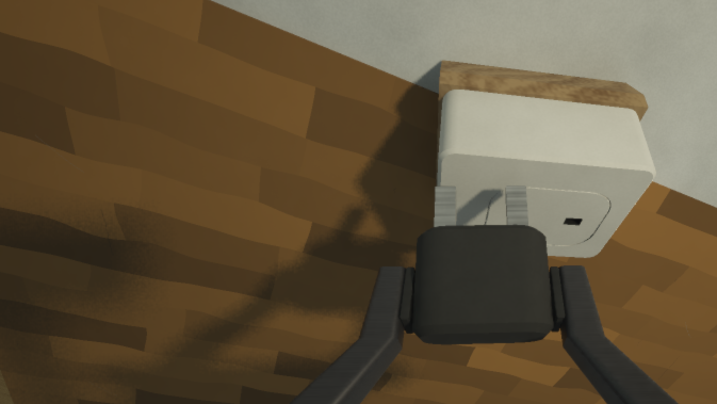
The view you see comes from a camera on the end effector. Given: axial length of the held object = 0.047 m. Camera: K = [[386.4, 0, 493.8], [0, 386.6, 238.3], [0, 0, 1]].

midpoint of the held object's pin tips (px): (480, 188)
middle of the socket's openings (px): (545, 219)
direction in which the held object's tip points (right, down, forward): [-0.03, -0.92, 0.38]
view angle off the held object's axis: 60°
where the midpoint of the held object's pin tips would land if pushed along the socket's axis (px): (480, 176)
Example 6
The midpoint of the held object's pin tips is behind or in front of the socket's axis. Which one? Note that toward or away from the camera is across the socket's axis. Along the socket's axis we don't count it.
in front
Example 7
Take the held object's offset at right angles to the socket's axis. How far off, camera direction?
26.7 mm too close to the camera.
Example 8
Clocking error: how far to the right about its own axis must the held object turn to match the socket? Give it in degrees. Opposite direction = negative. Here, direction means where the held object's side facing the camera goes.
7
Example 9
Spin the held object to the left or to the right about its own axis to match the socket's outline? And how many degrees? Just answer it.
7° right
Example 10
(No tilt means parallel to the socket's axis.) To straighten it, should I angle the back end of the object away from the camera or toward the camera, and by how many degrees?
Toward the camera, 10 degrees
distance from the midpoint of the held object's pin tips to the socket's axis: 34.2 mm
